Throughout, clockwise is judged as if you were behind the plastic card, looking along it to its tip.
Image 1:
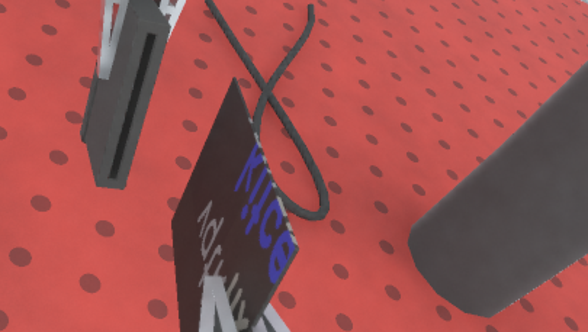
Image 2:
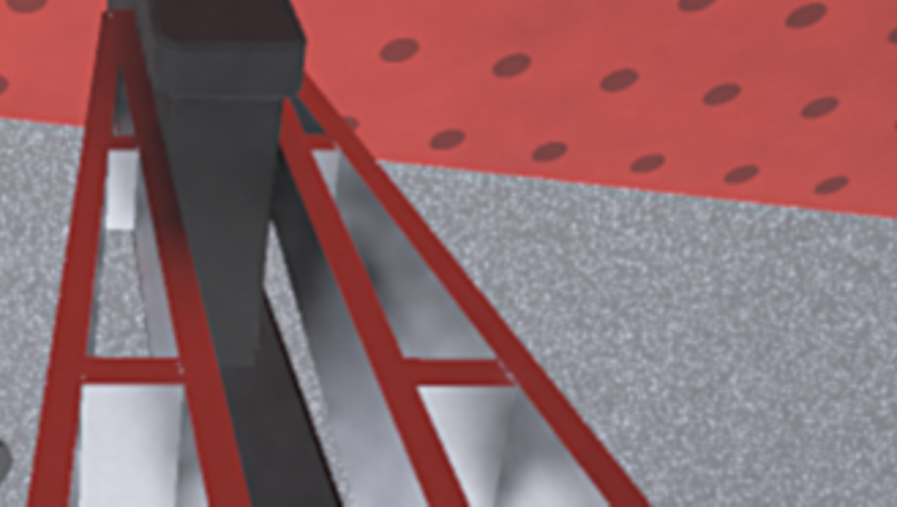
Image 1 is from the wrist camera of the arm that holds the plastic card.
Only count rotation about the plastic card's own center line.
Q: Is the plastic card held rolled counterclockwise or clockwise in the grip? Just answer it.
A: clockwise
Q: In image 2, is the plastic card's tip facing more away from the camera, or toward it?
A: toward
